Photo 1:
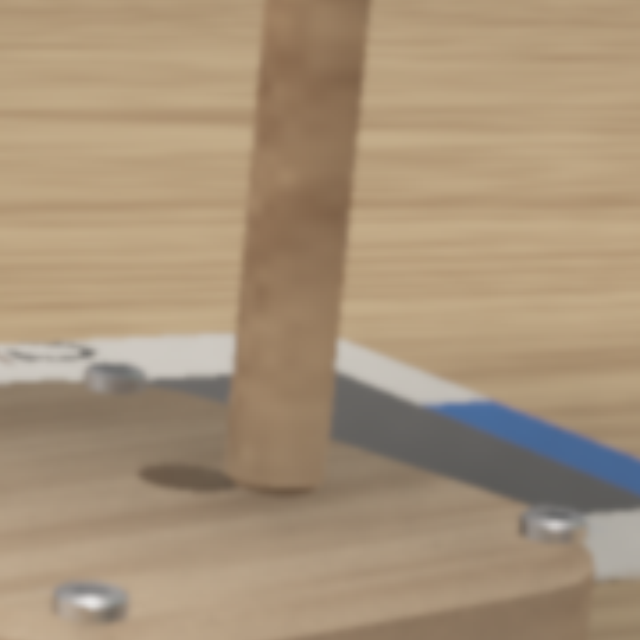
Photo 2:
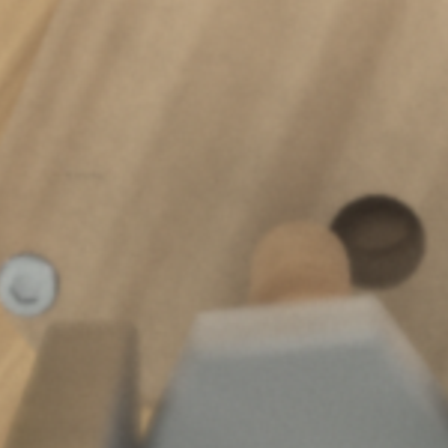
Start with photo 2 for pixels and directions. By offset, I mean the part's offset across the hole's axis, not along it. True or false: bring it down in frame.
False

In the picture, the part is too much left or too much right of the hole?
Too much left

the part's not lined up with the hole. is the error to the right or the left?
to the left

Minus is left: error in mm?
-5 mm
